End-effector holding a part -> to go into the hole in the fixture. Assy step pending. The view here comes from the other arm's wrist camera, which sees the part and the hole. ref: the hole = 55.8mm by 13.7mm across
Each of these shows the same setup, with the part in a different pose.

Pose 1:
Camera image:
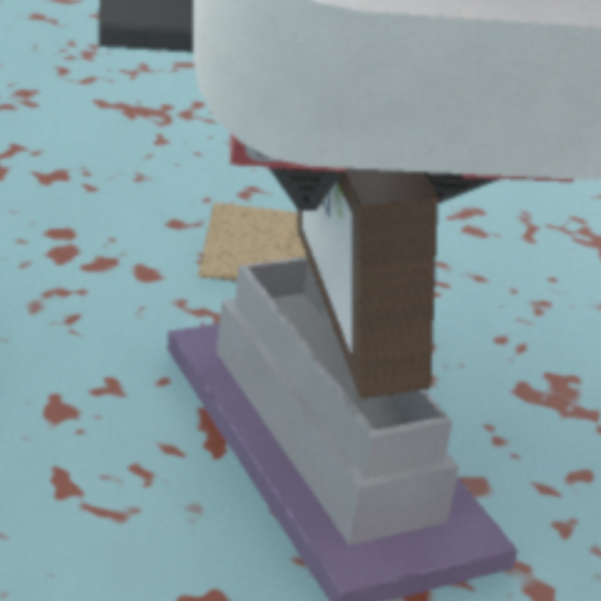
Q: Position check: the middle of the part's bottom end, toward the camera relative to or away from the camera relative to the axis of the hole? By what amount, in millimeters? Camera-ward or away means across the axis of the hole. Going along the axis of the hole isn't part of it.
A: 0 mm
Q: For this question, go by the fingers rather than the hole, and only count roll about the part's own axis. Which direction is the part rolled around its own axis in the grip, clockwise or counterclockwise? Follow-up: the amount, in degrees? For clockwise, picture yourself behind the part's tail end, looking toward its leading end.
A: Counterclockwise, 6.1 deg
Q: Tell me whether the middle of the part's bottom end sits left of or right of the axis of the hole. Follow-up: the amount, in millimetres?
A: Right, 3 mm
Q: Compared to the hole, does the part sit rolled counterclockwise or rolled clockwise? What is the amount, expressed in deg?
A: Clockwise, 13.6 deg
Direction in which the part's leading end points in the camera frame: [0.01, 0.83, 0.56]

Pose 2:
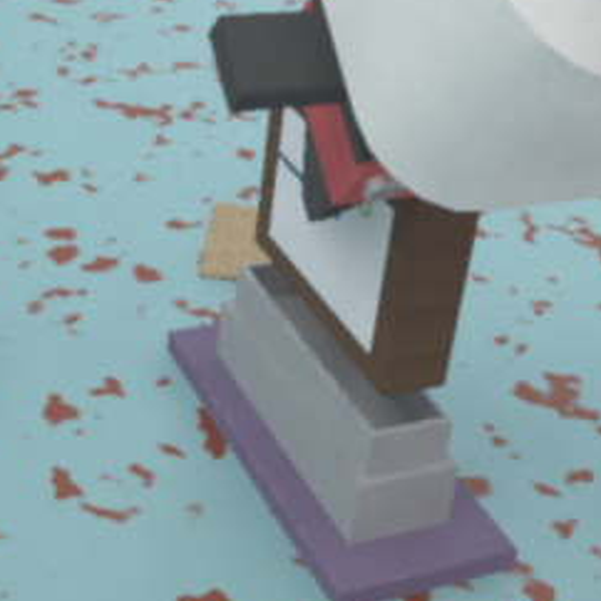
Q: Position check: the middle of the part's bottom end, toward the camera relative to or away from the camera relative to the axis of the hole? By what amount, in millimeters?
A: 0 mm
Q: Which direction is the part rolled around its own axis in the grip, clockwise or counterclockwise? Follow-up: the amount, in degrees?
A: 0.0 deg
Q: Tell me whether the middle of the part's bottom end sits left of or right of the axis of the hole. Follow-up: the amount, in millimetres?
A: 0 mm
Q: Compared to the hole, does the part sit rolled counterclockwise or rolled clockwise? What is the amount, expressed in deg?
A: 0.0 deg
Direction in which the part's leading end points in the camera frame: [-0.12, 0.85, 0.51]

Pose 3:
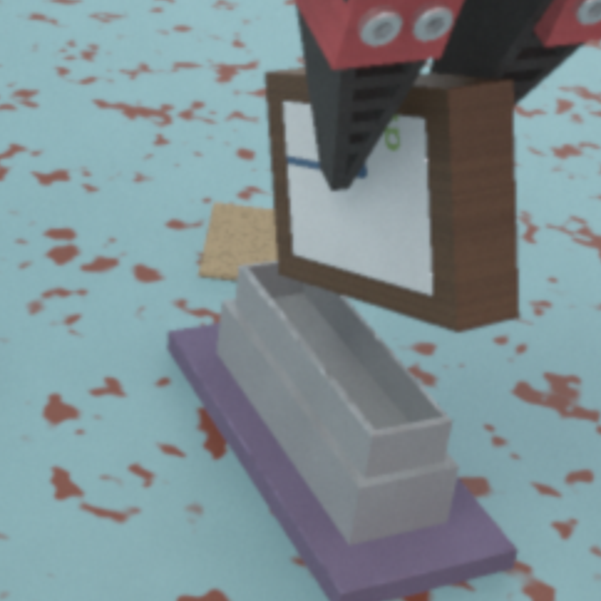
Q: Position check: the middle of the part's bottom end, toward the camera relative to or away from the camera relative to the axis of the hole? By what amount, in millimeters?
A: Toward, 13 mm
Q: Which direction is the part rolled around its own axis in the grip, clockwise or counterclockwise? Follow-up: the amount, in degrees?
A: Counterclockwise, 6.0 deg
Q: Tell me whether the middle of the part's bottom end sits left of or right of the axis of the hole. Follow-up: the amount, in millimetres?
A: Right, 8 mm
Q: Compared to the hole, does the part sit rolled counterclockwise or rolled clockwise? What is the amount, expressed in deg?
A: Counterclockwise, 6.0 deg
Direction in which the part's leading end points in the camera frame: [0.06, 0.97, 0.24]

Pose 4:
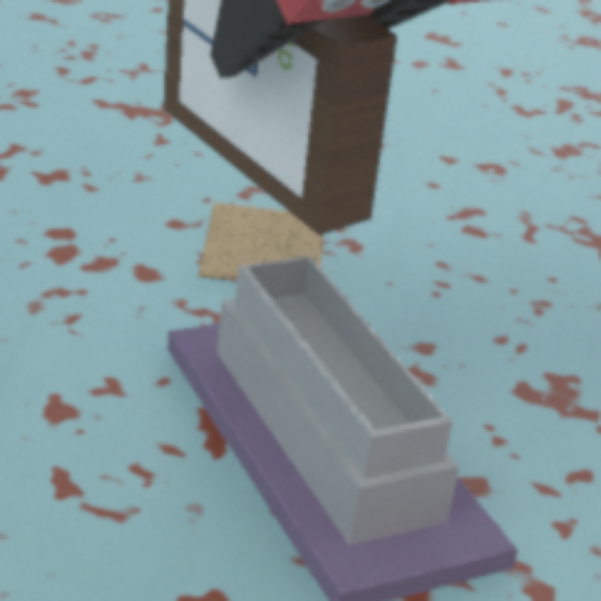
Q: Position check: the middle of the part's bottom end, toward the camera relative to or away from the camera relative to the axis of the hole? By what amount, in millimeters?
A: Away, 28 mm
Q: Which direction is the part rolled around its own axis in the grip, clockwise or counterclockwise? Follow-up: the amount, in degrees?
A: Clockwise, 2.1 deg
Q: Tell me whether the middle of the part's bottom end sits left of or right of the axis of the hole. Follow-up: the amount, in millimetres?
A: Left, 19 mm
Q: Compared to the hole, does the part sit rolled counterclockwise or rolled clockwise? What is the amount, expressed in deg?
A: Counterclockwise, 11.3 deg
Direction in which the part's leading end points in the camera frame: [-0.10, 0.82, 0.56]

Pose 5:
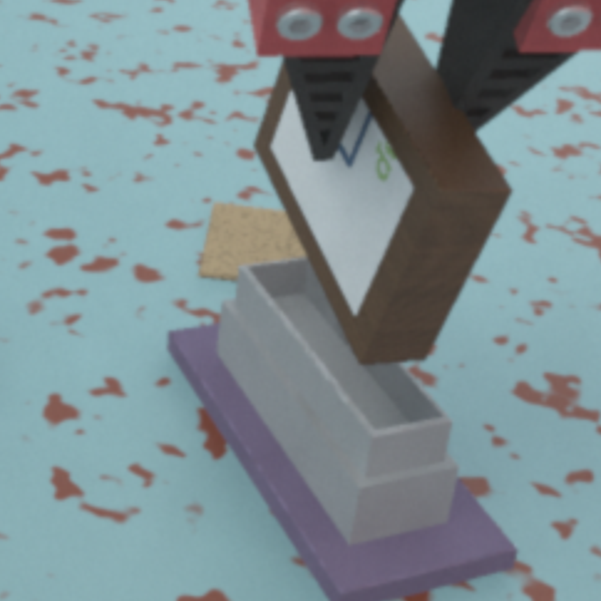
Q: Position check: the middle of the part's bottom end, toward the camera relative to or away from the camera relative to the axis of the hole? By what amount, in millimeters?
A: Toward, 8 mm
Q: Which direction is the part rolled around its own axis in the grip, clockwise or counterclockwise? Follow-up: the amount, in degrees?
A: Counterclockwise, 10.0 deg
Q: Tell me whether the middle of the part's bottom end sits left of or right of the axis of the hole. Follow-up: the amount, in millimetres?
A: Left, 3 mm
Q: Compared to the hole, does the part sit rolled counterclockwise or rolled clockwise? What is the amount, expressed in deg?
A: Clockwise, 2.2 deg
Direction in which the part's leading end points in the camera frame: [-0.29, 0.70, 0.65]

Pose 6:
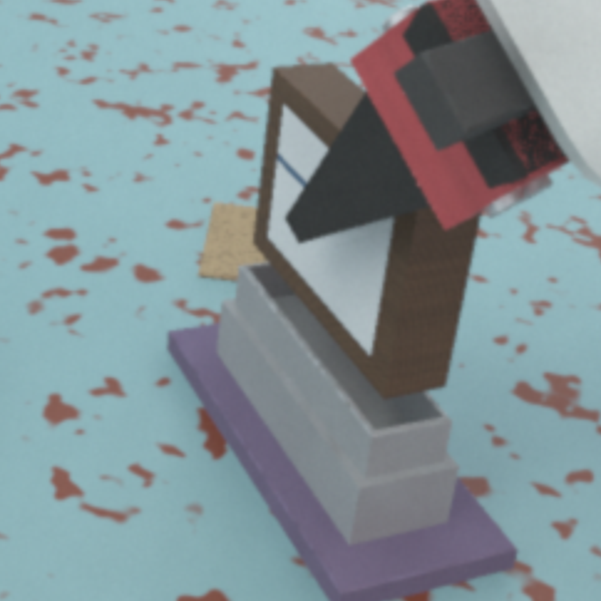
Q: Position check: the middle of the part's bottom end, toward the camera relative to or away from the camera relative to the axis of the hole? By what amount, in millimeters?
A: 0 mm
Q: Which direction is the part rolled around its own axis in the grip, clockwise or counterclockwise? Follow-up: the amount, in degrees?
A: Clockwise, 25.3 deg
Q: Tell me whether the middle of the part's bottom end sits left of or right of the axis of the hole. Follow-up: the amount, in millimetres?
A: 0 mm
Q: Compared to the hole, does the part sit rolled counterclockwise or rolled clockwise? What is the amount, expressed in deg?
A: Counterclockwise, 0.7 deg
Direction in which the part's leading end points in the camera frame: [-0.12, 0.85, 0.51]

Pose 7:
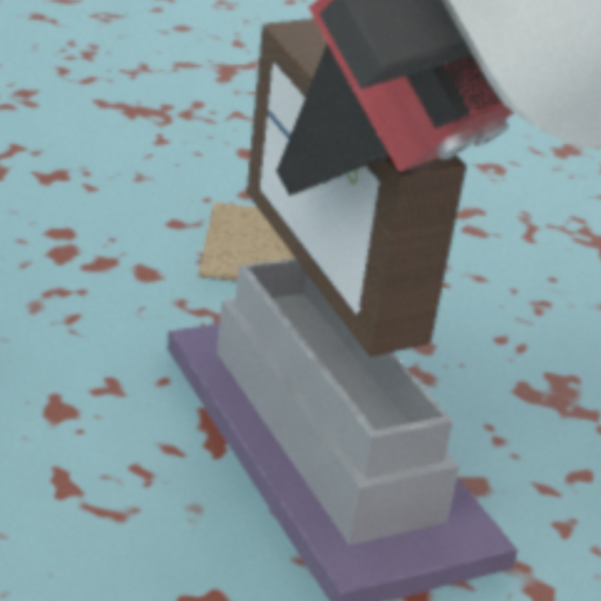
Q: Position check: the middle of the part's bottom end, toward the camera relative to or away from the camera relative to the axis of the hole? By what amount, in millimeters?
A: Away, 9 mm
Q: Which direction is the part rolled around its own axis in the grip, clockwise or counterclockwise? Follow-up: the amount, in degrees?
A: Clockwise, 19.6 deg
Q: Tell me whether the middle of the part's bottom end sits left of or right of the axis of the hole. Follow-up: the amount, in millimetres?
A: Left, 3 mm
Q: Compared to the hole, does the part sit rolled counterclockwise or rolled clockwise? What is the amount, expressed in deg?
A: Counterclockwise, 0.8 deg
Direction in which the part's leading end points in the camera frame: [-0.11, 0.80, 0.59]

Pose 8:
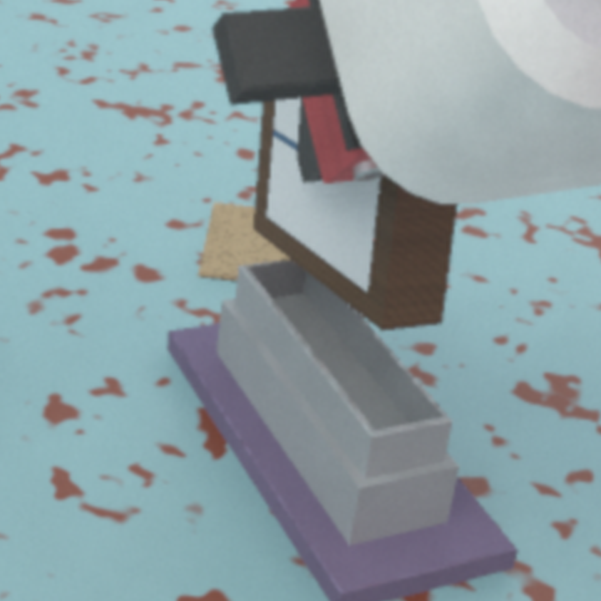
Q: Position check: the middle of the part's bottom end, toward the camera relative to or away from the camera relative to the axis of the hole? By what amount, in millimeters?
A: Away, 10 mm
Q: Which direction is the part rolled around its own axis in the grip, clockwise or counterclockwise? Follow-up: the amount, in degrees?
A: Counterclockwise, 0.5 deg
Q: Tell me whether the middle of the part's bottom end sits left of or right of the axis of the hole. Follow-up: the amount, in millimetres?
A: Left, 1 mm
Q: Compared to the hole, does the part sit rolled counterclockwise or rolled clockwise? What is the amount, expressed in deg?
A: 0.0 deg
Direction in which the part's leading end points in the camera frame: [-0.09, 0.93, 0.35]
